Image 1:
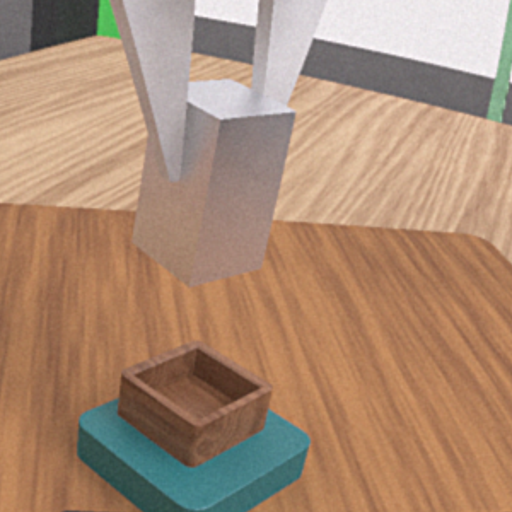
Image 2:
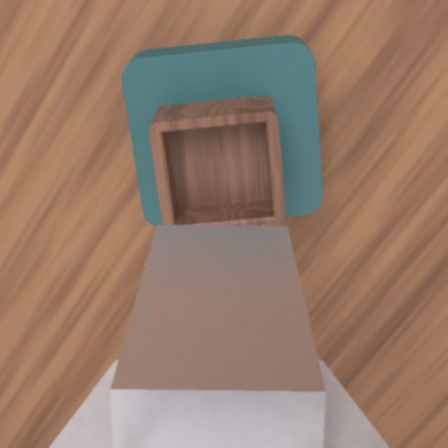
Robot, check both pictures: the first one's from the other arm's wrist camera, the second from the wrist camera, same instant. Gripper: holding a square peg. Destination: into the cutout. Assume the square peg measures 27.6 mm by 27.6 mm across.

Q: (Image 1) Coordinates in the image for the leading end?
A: (196, 255)
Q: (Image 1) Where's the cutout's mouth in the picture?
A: (197, 379)
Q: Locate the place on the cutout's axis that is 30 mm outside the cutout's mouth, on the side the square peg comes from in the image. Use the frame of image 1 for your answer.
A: (210, 295)
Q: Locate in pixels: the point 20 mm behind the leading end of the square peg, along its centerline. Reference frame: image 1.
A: (208, 193)
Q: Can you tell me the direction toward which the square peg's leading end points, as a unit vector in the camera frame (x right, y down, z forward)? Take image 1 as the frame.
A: [-0.12, 0.88, 0.46]
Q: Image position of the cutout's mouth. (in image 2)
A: (219, 176)
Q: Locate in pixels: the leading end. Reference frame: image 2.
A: (221, 284)
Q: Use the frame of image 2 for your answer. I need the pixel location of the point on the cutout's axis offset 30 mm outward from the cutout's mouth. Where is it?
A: (218, 230)
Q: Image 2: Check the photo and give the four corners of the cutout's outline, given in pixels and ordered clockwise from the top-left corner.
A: (161, 133), (266, 123), (274, 217), (175, 227)
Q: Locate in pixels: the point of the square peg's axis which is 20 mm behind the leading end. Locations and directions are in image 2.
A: (220, 343)
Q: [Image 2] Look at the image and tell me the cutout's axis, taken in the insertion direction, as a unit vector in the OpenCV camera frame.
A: [0.01, -0.29, 0.96]
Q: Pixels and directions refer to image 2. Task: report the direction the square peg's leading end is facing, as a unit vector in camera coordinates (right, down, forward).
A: [0.02, -0.22, 0.97]
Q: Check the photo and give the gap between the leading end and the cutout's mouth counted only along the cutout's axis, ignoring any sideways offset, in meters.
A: 0.0399 m
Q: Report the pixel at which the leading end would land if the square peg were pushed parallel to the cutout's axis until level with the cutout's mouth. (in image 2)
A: (221, 201)
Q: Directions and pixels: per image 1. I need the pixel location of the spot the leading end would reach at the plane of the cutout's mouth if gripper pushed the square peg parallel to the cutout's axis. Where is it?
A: (180, 368)
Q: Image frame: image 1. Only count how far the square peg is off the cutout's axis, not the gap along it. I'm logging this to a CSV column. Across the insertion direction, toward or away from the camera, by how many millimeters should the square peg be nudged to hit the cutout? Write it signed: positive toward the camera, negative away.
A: 5.0
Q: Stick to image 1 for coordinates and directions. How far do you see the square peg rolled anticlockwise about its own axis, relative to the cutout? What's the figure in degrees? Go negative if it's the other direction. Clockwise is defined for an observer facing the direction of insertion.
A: -6
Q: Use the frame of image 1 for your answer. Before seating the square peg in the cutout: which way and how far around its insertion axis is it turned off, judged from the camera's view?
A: clockwise 6°
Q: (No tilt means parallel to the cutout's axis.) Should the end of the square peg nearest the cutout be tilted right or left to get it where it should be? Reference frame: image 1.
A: right
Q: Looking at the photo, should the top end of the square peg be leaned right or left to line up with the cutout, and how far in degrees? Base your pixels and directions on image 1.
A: Left, 3°
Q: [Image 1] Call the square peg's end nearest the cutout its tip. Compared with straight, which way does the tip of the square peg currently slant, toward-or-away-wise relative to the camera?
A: Away from the camera
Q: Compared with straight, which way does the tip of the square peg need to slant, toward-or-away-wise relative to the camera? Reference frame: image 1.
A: Toward the camera
